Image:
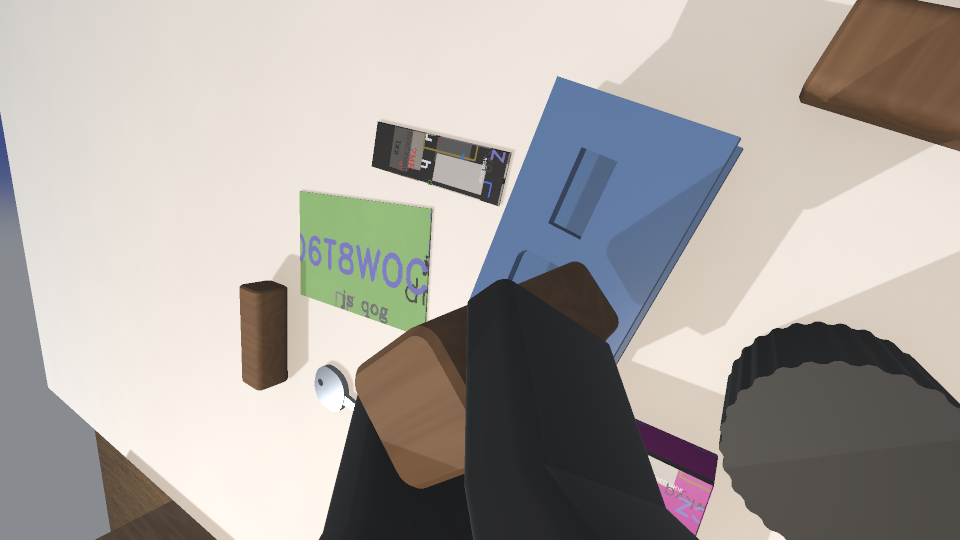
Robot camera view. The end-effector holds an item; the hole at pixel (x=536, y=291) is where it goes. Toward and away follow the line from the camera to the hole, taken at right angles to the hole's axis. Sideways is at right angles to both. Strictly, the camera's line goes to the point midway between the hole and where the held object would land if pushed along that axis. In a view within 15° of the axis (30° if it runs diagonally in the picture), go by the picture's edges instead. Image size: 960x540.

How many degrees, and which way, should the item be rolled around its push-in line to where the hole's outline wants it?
30° counterclockwise.
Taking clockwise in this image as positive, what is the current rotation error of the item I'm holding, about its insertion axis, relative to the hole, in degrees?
+30°
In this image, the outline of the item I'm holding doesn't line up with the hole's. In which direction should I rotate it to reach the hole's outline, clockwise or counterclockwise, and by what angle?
Counterclockwise, 30°.
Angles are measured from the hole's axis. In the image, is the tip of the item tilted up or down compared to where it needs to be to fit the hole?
up
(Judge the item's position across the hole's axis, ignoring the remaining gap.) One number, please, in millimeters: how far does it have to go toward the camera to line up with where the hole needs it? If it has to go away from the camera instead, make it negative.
-13 mm
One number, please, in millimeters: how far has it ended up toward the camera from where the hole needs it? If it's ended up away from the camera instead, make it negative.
+13 mm
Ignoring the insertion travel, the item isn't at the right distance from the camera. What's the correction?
Move it farther from the camera.
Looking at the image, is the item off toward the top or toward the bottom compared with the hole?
It's off toward the bottom of the image.
